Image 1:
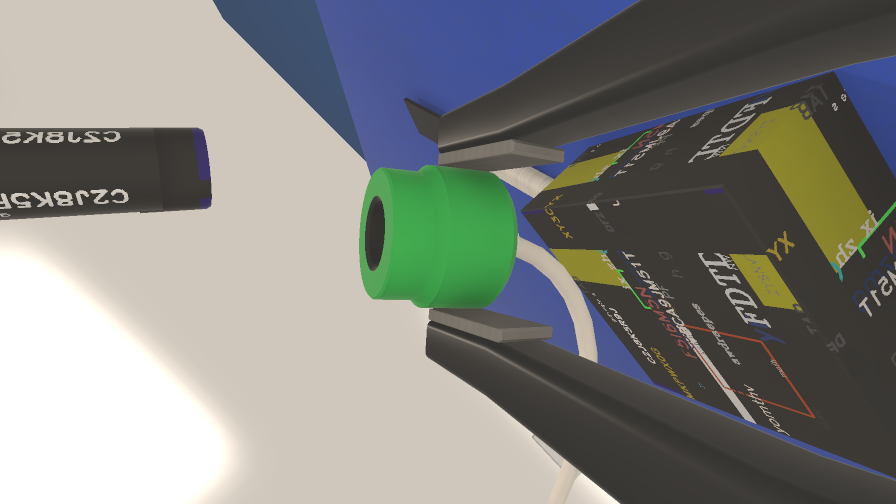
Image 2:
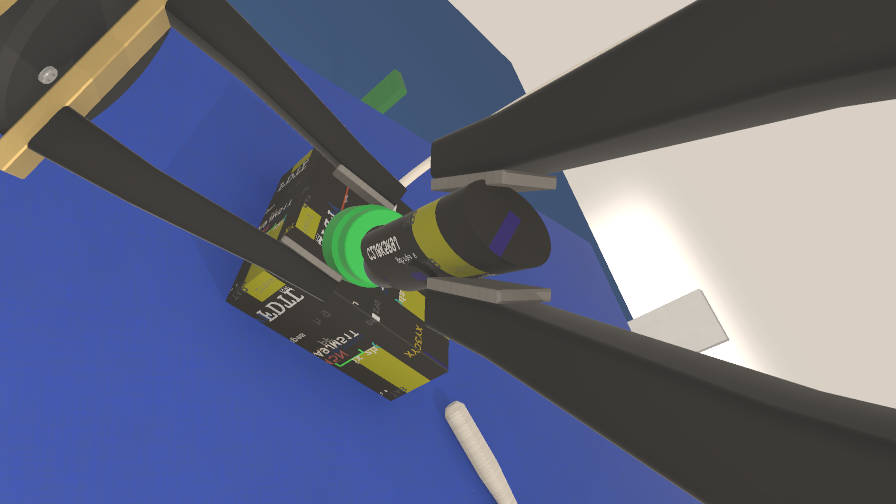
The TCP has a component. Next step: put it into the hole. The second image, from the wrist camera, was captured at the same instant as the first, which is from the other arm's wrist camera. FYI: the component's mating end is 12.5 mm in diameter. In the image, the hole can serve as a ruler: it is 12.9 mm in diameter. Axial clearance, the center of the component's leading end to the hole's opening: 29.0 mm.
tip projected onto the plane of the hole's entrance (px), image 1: (385, 186)
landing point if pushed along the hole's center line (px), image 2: (352, 257)
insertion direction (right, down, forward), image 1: [0.92, 0.05, 0.39]
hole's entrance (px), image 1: (374, 233)
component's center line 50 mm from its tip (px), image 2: (484, 232)
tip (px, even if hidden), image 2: (385, 264)

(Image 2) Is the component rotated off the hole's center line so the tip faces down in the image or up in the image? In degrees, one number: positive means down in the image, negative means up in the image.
+11
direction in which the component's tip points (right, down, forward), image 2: [-0.46, 0.14, 0.88]
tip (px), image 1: (206, 168)
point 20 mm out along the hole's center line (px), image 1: (261, 226)
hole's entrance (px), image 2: (382, 247)

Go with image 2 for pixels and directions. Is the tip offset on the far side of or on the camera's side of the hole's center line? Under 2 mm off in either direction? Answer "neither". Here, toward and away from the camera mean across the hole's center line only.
camera's side

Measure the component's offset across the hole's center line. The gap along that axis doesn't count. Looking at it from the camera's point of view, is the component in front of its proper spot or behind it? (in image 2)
front
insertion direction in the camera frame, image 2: [-0.46, -0.05, 0.89]
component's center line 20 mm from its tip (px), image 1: (47, 173)
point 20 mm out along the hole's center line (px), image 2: (407, 250)
